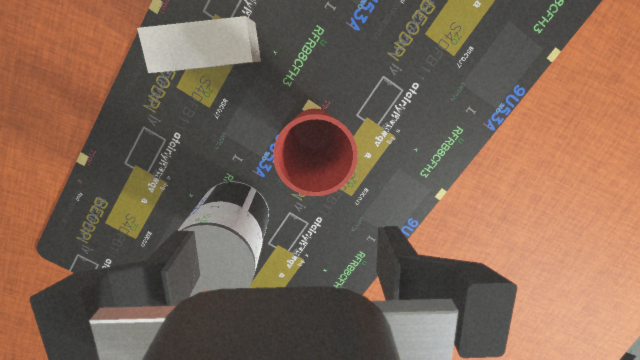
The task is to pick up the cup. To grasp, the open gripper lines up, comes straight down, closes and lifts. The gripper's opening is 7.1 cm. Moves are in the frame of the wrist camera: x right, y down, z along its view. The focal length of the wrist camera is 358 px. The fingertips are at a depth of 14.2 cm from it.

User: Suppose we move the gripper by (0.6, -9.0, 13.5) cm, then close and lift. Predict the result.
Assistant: It slips out as the fingers close.

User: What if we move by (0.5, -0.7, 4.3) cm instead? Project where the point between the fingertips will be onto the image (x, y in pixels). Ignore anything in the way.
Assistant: (305, 221)

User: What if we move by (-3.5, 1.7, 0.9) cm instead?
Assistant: (207, 288)

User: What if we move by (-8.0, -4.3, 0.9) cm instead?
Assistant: (100, 144)

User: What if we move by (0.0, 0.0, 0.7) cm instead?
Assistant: (289, 247)

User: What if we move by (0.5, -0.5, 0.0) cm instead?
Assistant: (300, 239)

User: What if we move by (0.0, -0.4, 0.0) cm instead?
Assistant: (287, 240)

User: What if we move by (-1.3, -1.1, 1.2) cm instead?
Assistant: (259, 221)

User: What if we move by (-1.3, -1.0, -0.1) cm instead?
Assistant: (255, 226)
